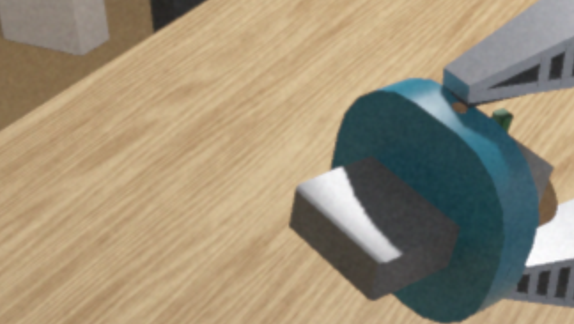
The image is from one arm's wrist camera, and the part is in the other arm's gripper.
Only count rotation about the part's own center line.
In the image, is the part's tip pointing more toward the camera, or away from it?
Toward
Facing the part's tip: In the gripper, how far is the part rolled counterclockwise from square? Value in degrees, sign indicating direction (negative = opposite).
-11.5
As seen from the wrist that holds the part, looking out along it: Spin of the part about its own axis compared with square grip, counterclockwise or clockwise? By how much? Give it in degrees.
Counterclockwise, 11.5 degrees
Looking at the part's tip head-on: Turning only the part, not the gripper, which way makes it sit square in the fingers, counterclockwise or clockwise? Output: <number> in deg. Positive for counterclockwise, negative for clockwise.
11.5
